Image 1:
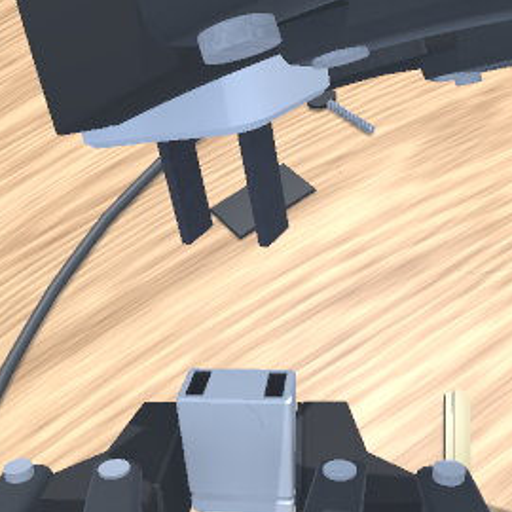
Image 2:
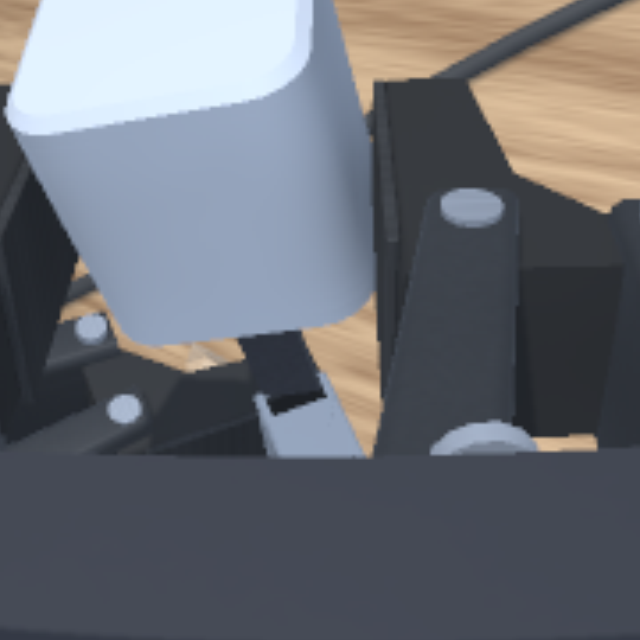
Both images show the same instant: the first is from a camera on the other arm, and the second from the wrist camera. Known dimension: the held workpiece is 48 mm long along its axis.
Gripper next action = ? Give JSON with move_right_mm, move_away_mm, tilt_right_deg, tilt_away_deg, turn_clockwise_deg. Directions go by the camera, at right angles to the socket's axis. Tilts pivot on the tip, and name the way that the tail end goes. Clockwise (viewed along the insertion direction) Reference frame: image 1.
{"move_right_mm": -1.2, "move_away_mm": 1.1, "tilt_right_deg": 8, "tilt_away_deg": 5, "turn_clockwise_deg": -21}
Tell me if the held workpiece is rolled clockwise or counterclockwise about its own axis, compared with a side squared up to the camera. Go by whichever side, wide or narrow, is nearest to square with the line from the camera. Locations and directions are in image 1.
Clockwise
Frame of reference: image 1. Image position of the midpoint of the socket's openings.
(236, 383)
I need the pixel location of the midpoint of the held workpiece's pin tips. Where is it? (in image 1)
(235, 237)
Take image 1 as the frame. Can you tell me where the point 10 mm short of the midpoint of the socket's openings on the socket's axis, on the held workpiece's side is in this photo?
(232, 327)
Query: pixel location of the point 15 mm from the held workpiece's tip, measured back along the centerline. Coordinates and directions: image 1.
(214, 137)
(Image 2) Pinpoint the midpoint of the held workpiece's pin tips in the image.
(294, 344)
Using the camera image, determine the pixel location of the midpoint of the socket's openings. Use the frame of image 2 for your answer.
(313, 436)
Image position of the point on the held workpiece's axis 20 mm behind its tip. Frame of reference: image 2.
(246, 225)
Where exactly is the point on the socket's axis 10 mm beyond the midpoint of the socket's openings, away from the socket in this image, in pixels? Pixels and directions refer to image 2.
(307, 397)
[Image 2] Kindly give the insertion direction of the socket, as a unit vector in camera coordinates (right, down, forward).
[0.04, 0.68, 0.73]
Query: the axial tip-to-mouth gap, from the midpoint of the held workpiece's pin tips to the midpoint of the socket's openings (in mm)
25
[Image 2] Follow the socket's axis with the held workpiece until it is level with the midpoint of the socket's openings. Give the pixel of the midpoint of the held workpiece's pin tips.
(310, 447)
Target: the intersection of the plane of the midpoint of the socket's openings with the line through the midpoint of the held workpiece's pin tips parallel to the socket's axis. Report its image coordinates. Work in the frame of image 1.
(244, 386)
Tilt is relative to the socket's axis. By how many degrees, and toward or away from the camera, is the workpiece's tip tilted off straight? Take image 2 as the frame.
5 degrees, toward the camera.
